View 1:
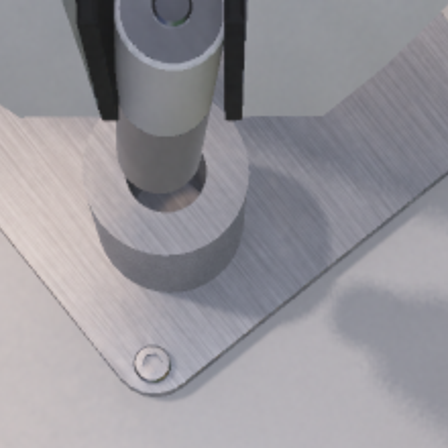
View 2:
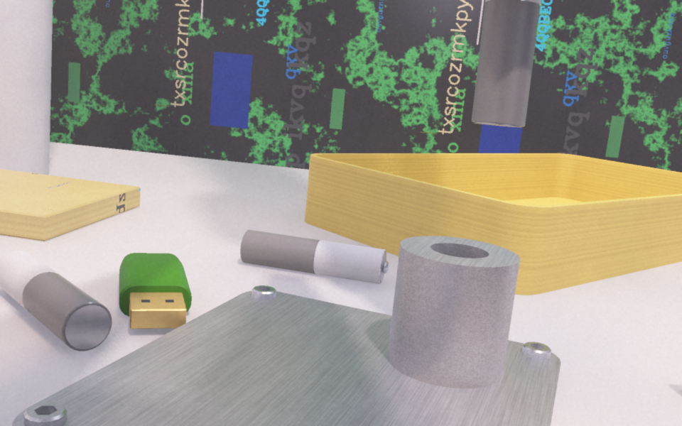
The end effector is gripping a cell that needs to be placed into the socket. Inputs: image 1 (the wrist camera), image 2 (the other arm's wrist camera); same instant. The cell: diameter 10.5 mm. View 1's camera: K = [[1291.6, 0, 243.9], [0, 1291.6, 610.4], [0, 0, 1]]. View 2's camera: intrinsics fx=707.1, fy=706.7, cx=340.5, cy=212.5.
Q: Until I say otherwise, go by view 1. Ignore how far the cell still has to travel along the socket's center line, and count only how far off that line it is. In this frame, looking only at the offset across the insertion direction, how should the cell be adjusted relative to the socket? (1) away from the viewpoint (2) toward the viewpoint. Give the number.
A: 1

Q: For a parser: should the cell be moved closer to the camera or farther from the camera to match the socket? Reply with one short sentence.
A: It should be moved farther from the camera.

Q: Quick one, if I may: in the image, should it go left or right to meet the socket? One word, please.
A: right

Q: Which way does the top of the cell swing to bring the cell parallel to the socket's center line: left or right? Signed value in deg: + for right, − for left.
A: -3

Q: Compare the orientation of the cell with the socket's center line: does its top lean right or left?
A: right

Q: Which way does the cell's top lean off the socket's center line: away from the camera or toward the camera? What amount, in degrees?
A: toward, 3 degrees
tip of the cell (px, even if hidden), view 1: [158, 151]
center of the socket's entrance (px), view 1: [165, 171]
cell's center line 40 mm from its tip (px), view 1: [170, 27]
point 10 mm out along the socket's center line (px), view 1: [163, 148]
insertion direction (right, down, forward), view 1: [-0.03, -0.02, 1.00]
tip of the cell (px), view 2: [497, 125]
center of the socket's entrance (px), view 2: [459, 250]
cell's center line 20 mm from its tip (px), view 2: [510, 22]
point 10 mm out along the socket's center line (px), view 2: [465, 202]
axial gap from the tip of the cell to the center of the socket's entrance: 25.6 mm
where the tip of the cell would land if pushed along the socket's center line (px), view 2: [480, 249]
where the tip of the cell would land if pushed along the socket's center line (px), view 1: [165, 210]

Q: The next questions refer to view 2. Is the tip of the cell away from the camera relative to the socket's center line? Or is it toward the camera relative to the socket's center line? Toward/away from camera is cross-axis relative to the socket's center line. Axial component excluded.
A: away

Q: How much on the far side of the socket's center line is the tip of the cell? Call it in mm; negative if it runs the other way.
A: +3.7
